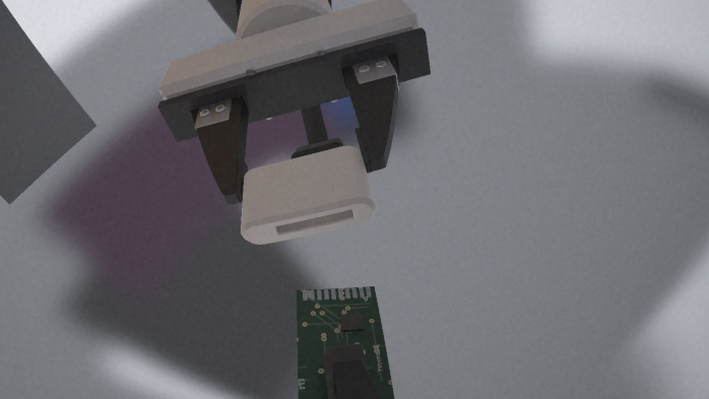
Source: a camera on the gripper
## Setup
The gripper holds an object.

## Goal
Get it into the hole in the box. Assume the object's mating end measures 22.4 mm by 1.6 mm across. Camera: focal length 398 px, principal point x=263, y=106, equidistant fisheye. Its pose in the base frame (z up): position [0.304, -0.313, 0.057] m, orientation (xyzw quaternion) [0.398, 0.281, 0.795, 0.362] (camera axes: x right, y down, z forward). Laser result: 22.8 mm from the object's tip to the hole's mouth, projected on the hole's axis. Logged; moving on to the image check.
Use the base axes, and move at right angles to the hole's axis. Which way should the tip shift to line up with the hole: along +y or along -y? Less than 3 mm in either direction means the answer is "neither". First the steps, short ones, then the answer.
Move right ≈ -3.8 mm, along [-0.45, 0.85, 0.26]
Move to the far side ≈ -4.1 mm, along [0.09, -0.25, 0.96]
y: -3.8 × 0.85 + -4.1 × -0.25 = -2.2 mm
Answer: neither
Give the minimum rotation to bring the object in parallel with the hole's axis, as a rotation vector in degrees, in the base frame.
[-3, 6, 1]
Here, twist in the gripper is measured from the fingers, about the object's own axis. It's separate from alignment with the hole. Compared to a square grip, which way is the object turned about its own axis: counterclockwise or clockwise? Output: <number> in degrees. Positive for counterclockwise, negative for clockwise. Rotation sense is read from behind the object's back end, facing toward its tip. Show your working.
Across its tip, its midline runs from x=296, y=291 to x=373, y=287
Square in the fingers, that would run from x=296, y=290 to x=373, y=287
So it's rolled about 0°
Answer: 0
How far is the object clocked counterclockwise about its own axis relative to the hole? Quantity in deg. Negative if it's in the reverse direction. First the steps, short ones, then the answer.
Across its tip, its midline runs from x=296, y=291 to x=373, y=287
Matched to the hole, that would run from x=297, y=297 to x=374, y=281
So it's rolled about 16° clockwise
Answer: -16
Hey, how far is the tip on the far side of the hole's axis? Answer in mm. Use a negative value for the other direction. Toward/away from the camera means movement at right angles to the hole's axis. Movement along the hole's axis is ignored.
+4.1
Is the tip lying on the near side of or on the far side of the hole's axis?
Far side
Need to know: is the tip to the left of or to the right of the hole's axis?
Right
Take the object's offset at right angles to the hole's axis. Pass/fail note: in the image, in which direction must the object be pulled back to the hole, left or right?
Left
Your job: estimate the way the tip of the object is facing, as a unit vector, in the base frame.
[0.89, 0.44, 0.15]
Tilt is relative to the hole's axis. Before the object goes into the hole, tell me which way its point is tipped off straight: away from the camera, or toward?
Away
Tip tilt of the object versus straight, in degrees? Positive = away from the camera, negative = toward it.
+7°
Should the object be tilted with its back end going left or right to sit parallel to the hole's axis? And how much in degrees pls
Right, 1°
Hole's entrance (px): x=314, y=223
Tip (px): x=335, y=289
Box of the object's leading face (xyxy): [296, 285, 374, 292]
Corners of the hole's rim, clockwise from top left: x=275, y=227, x=352, y=210, x=354, y=217, x=279, y=234
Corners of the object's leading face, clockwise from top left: x=296, y=289, x=374, y=285, x=373, y=289, x=296, y=292
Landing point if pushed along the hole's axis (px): x=327, y=229
